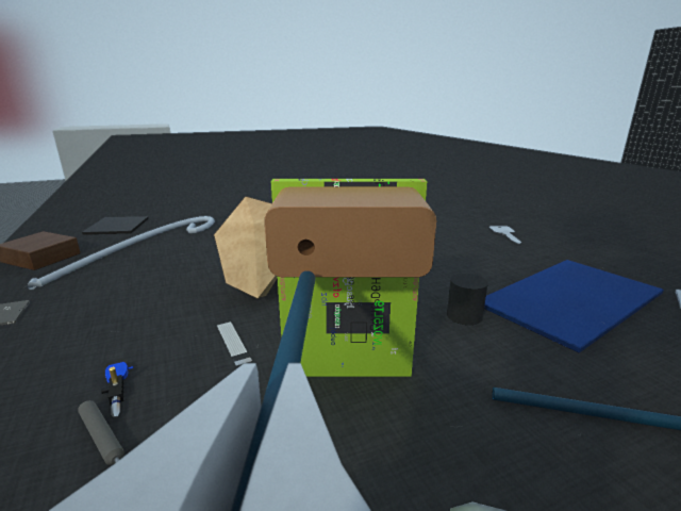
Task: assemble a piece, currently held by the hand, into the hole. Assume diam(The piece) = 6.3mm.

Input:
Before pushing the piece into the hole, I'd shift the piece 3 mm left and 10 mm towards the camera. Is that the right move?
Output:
No. Tilt the piece's rear end 5° away from the camera, pivoting on its leading end. Then make that move, and guide it straight in.
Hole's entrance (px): [306, 247]
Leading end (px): [307, 278]
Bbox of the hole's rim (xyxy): [297, 239, 314, 255]
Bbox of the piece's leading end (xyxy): [299, 270, 315, 285]
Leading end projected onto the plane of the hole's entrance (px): [308, 271]
